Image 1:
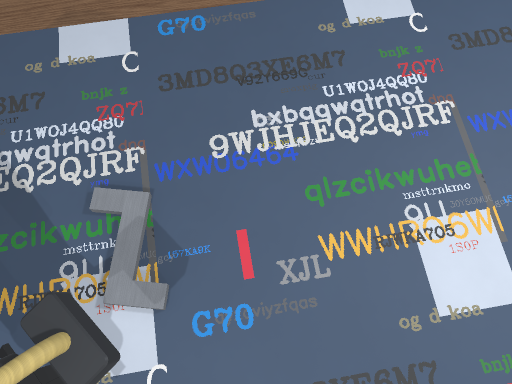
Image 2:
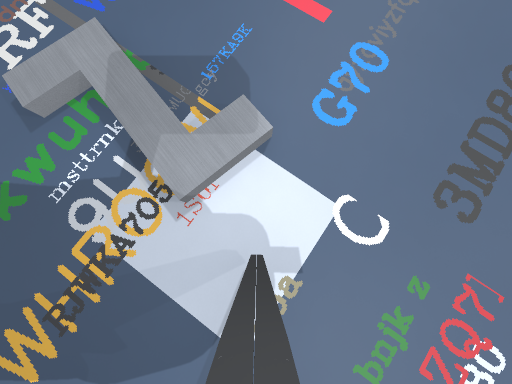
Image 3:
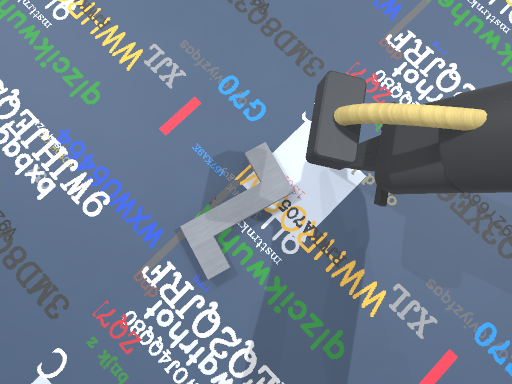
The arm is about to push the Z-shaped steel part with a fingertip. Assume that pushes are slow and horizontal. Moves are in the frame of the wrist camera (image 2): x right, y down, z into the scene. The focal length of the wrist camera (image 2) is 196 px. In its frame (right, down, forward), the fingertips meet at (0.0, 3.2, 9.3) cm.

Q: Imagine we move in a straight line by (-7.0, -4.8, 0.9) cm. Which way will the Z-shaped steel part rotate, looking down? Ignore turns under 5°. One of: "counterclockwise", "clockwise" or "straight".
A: clockwise

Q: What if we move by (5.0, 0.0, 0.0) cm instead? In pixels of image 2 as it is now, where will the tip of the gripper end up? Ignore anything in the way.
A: (361, 259)

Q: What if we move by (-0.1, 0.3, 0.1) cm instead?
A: (254, 263)
